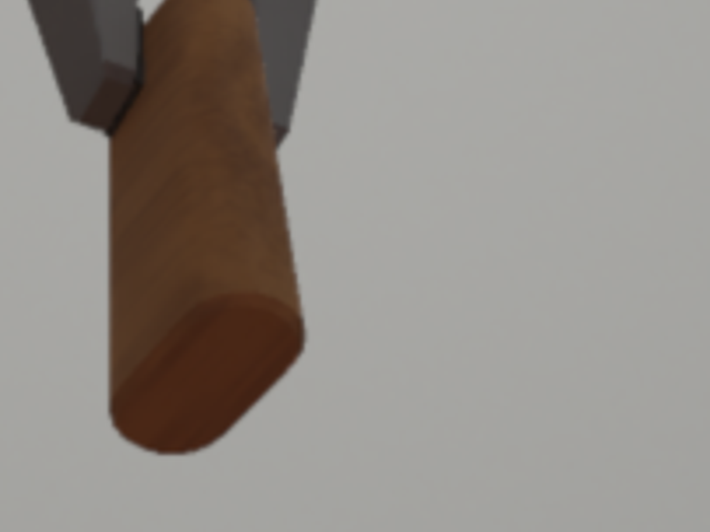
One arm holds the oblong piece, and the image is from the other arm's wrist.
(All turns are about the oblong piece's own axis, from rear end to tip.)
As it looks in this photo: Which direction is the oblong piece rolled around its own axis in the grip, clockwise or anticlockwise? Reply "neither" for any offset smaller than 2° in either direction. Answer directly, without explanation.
clockwise

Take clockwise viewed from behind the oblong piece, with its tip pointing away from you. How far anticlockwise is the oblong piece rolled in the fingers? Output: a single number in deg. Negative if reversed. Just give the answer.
7
